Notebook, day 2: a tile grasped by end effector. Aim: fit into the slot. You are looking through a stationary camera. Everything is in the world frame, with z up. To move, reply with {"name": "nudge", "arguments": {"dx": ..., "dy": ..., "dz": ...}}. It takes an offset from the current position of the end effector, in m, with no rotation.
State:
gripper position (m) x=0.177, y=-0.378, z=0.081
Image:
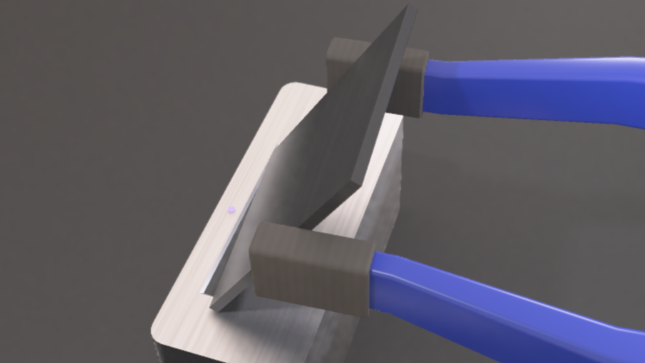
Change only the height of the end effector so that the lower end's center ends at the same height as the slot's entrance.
{"name": "nudge", "arguments": {"dx": 0.000, "dy": 0.000, "dz": -0.002}}
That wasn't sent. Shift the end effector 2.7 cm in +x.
{"name": "nudge", "arguments": {"dx": 0.027, "dy": 0.000, "dz": 0.000}}
